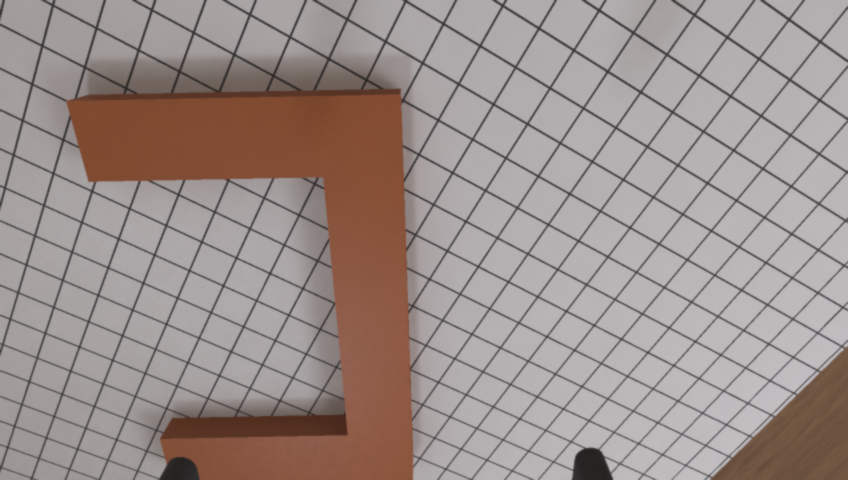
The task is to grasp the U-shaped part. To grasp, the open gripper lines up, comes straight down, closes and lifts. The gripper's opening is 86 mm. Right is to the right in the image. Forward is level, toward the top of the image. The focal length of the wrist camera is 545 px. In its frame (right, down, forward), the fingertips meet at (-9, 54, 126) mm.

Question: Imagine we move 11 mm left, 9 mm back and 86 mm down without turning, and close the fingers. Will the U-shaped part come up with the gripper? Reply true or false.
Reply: true
